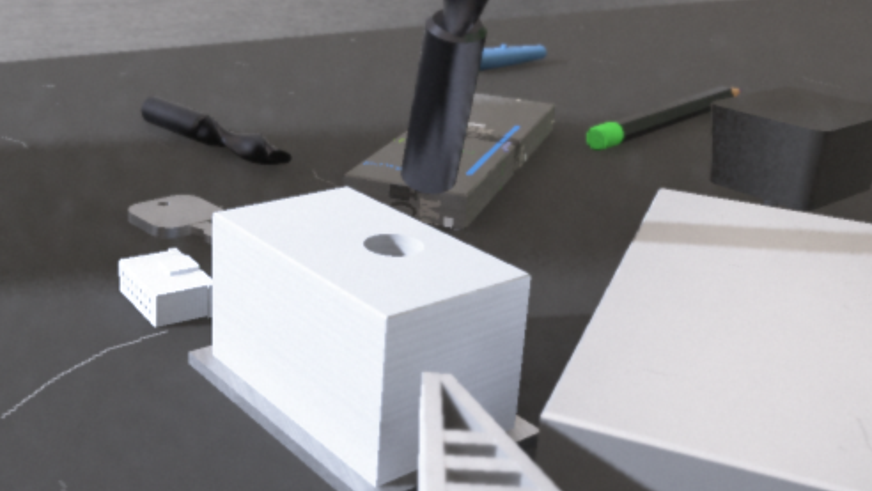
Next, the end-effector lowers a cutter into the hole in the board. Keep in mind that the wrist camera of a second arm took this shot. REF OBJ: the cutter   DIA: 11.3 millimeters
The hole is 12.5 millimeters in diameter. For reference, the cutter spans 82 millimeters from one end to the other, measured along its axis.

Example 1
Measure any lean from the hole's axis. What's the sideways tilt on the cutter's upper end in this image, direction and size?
Right, 5°

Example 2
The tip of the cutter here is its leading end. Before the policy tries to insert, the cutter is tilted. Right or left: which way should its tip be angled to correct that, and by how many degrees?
Right, 5 degrees

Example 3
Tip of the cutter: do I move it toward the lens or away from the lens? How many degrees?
Toward the lens, 20°

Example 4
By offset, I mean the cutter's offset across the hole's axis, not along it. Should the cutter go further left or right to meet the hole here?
left

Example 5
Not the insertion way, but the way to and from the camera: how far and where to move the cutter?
1.8 mm closer to the camera

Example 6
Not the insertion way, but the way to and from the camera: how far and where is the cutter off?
1.8 mm too far from the camera
